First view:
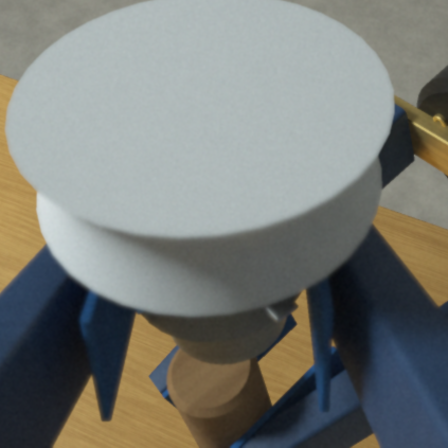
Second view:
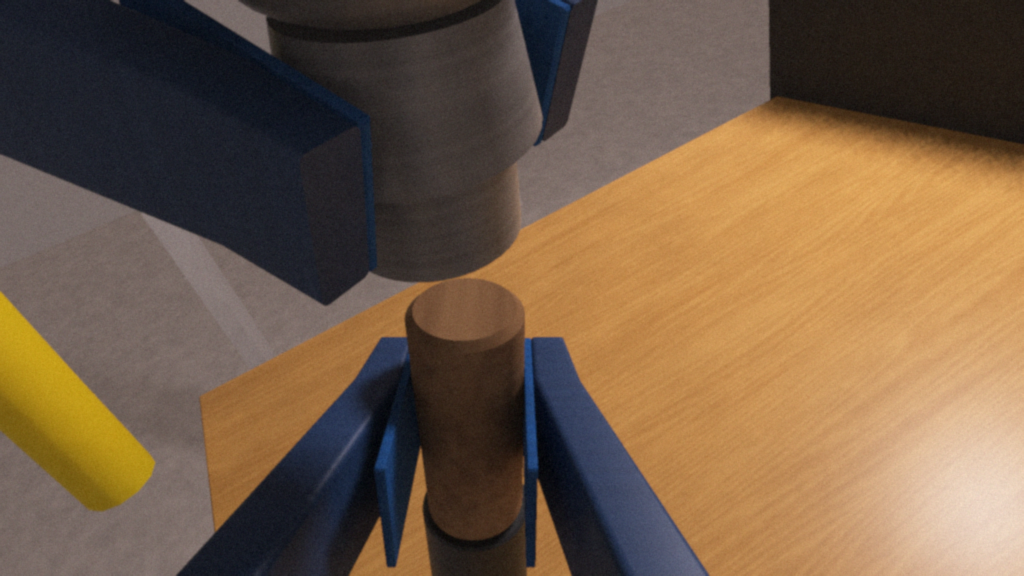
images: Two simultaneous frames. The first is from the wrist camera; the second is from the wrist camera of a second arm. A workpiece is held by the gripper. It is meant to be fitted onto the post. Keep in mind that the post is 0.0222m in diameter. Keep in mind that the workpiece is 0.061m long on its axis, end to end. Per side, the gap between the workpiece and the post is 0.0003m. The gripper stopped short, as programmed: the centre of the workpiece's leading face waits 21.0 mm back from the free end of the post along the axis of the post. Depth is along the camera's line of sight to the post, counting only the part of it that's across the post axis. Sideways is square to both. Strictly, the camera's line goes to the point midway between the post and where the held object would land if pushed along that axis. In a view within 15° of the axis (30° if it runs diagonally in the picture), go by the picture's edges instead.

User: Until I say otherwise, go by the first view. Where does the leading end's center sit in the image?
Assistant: (226, 309)

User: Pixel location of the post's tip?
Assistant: (210, 368)

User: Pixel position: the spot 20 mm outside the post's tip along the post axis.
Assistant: (191, 324)

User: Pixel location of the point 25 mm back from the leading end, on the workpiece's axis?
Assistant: (219, 236)

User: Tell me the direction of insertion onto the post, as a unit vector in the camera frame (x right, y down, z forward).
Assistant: [0.13, 0.72, 0.68]

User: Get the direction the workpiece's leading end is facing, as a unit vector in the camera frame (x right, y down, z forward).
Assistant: [0.00, 0.73, 0.68]

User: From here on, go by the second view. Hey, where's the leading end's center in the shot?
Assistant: (435, 227)

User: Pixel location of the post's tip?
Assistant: (464, 307)

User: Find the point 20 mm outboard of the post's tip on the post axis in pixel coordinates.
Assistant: (459, 209)

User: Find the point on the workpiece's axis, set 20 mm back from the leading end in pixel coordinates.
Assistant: (411, 102)

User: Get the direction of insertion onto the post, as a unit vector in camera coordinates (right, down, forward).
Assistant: [0.00, 0.82, 0.57]

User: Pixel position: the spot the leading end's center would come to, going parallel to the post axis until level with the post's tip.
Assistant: (444, 334)

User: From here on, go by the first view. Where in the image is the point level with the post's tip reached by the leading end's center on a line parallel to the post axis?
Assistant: (243, 356)

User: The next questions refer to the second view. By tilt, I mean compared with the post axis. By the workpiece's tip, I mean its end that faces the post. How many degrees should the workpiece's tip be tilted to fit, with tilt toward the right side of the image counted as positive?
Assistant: -5°

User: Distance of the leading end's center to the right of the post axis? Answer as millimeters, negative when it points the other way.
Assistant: -4

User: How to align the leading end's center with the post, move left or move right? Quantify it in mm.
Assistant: 4 mm right

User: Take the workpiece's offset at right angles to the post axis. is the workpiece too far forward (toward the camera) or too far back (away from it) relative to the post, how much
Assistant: too far forward, 7 mm

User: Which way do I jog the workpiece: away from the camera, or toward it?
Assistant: away

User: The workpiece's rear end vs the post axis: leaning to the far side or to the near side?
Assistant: near side
